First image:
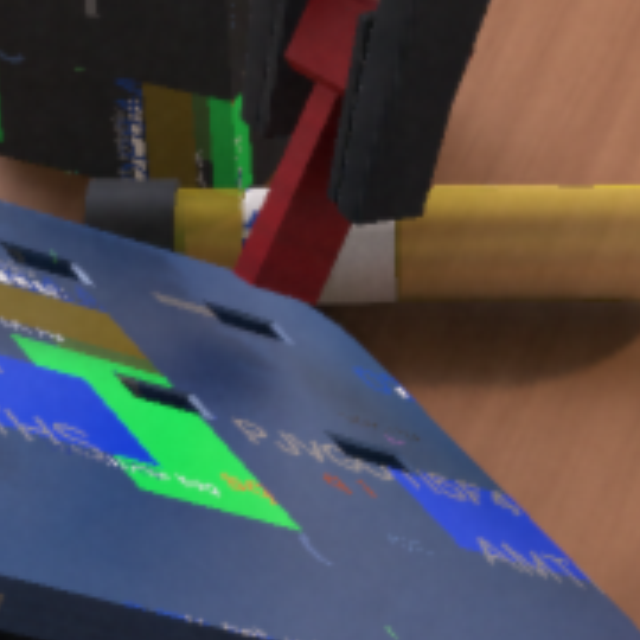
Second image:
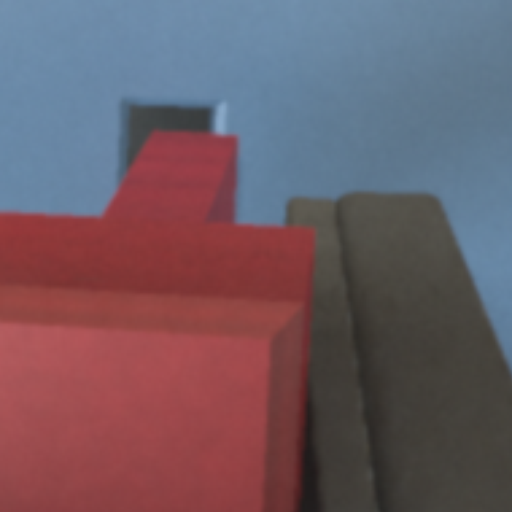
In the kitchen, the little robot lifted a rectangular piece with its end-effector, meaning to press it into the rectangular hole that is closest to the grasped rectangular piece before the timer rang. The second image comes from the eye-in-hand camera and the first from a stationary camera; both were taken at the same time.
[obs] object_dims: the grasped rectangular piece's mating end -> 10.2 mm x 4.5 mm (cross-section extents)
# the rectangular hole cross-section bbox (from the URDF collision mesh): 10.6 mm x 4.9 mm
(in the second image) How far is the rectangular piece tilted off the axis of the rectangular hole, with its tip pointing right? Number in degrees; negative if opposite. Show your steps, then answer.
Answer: Tip at (192, 226)
30 mm back along its center line: (109, 428)
If it were straight, that would be at (224, 441)
The difference has a component of 115.2 px left
At about 26.7 px/mm, that's 115.2 / 26.7 = 4.3 mm
Its rear end leans asin(4.3 / 30) = 8° that way, so its tip points right
So: 8
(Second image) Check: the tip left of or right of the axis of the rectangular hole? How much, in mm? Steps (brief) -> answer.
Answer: Tip at (192, 226), rectangular hole at (168, 199)
Gap along the axis ≈ 5.4 mm
Pushed straight in, it lands at (189, 200)
Its miss has a component of 20.5 px right
Scale that way ≈ 17.67 px/mm
Offset = 20.5 / 17.67 = 1.2 mm
So: right, 1.2 mm
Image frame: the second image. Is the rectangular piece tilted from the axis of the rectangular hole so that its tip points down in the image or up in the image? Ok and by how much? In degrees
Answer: down, 1°
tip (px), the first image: (274, 288)
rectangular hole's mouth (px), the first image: (248, 322)
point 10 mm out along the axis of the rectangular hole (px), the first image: (287, 251)
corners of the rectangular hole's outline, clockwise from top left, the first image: (205, 302), (272, 322), (291, 342), (224, 322)
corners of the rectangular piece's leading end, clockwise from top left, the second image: (153, 131), (238, 134), (231, 319), (148, 313)
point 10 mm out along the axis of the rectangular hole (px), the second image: (173, 248)
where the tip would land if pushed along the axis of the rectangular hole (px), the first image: (252, 327)
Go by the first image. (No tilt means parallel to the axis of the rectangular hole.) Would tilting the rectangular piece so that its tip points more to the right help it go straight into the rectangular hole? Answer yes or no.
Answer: no
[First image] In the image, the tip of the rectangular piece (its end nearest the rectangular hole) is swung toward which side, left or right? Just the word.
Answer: right
